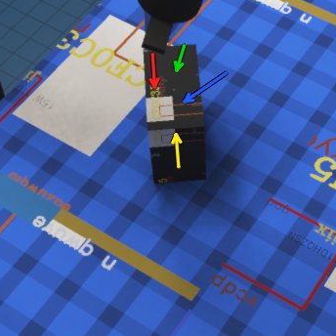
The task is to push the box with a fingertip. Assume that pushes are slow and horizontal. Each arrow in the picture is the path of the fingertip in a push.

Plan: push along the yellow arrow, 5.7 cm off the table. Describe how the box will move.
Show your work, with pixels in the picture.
The push goes from (178, 166) to (176, 134).
In the picture, it goes mostly up.
The center of mass is at (174, 114). Projected to the push's height, it's at (174, 106).
The push's line passes through the center of mass.
Pushing up, through the center of mass, slides it with almost no turn.
Answer: It slides along with almost no turn.
